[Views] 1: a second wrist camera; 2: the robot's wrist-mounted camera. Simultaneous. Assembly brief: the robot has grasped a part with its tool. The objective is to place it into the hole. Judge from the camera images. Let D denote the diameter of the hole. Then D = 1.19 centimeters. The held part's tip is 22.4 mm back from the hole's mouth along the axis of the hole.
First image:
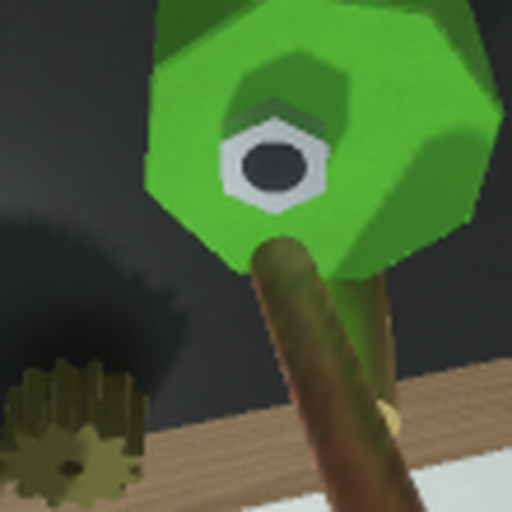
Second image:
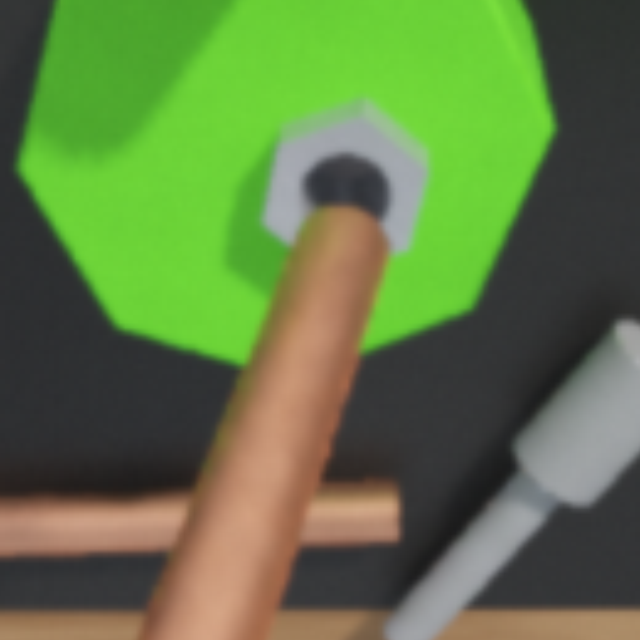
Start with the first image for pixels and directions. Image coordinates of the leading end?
[280, 265]

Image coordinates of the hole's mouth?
[274, 167]

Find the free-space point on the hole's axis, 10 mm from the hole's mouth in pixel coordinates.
[276, 202]

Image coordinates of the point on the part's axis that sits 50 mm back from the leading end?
[346, 432]

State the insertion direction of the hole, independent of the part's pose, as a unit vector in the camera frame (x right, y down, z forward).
[-0.16, -0.71, 0.69]

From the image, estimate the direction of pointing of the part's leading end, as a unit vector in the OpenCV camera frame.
[-0.31, -0.50, 0.81]

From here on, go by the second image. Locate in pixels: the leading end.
[343, 245]

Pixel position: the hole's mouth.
[344, 197]

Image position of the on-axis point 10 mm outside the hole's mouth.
[341, 230]

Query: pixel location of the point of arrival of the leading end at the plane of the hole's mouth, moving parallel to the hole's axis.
[348, 169]

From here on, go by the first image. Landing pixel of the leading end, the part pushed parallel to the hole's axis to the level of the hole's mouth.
[276, 184]

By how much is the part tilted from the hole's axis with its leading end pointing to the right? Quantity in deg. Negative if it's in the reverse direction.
-8

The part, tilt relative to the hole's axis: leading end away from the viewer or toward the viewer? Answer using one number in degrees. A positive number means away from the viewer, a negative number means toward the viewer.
14

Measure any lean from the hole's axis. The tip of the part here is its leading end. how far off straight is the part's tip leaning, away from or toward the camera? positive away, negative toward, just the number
+14°

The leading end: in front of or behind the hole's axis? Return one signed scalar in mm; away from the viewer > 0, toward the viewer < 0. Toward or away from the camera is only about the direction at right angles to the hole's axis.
3.8

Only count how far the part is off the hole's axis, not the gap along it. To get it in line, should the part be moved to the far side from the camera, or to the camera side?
To the camera side, 3.8 mm.
